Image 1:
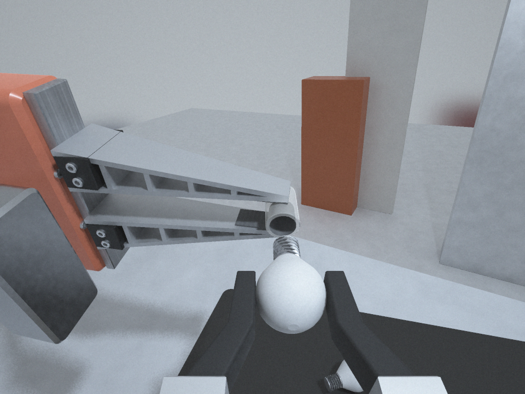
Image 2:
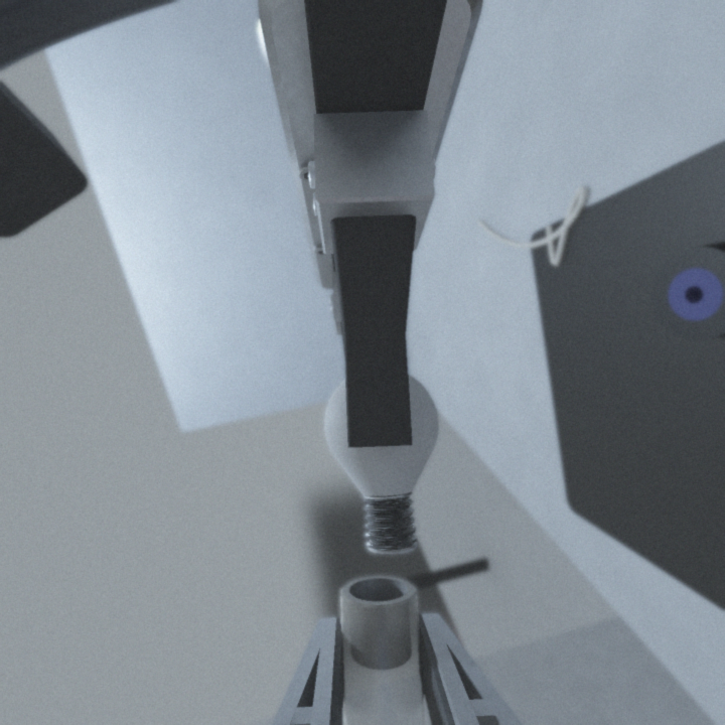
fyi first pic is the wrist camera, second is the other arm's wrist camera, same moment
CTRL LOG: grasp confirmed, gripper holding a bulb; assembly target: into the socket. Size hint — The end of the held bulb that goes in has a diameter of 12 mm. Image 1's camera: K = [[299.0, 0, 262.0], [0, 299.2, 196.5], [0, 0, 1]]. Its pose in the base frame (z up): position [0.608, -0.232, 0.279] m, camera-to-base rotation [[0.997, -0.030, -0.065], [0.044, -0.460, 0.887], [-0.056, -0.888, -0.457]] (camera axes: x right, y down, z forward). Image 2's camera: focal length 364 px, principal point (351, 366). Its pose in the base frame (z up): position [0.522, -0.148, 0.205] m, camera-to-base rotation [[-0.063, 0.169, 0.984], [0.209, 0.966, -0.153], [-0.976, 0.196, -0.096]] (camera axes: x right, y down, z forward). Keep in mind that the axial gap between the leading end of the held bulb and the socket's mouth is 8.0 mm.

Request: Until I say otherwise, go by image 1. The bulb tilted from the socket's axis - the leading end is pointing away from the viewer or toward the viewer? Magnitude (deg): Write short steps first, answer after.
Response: If it were straight, the bulb would be seen about 46° from end-on
It's seen about 44° from end-on
Its back end leans 46 - 44 = 2° toward the viewer, so its leading end points away from the viewer
=> away, 2 deg
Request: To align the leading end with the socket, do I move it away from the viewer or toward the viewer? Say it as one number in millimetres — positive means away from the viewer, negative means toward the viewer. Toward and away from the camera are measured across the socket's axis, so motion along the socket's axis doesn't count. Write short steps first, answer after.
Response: Image 1: leading end at (285, 244), socket at (282, 226)
Image 2: leading end at (392, 547), socket at (378, 588)
Let g be the gap along the axis, d the offset away from image 1's camera, and s the offset to the right in image 1
s ≈ 0.7 mm
In image 1 it looks 8.2 mm out along the axis: 0.68 g + 0.73 d = 8.2
In image 2 it looks 3.7 mm across the axis (right is positive): 0.99 d - 0.15 s = 3.7
Solving: g = 7.9 mm, d = 3.8 mm
=> -3.8
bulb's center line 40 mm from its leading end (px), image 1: (293, 324)
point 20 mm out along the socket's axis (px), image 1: (285, 258)
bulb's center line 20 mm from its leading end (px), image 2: (383, 456)
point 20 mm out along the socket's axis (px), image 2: (373, 492)
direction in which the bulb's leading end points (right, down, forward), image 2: [0.08, 0.98, -0.20]
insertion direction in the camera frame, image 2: [0.04, 0.98, -0.20]
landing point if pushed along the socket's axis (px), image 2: (394, 586)
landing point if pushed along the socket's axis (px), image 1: (284, 232)
